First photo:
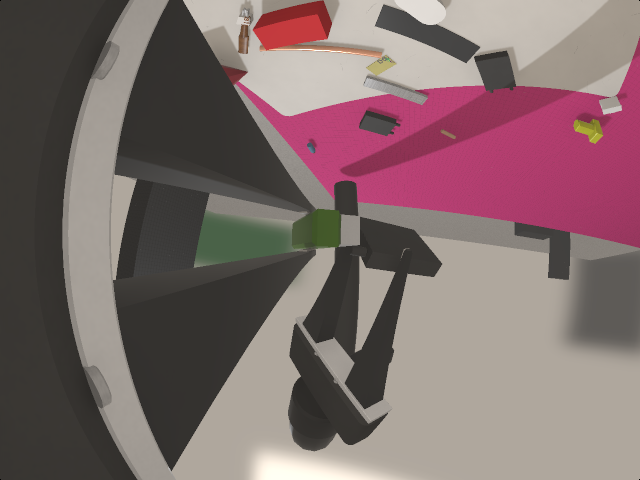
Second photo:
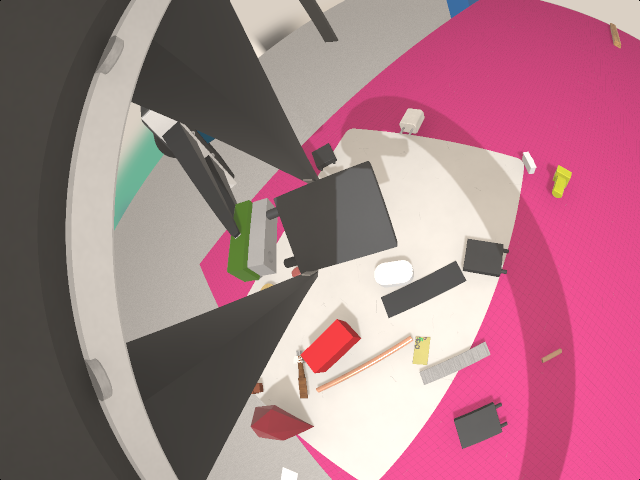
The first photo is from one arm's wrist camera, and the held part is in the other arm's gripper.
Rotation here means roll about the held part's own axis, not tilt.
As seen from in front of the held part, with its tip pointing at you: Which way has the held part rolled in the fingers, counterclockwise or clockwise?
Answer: clockwise

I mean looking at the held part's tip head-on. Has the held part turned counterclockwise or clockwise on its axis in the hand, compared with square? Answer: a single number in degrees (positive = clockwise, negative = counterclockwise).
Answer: +10
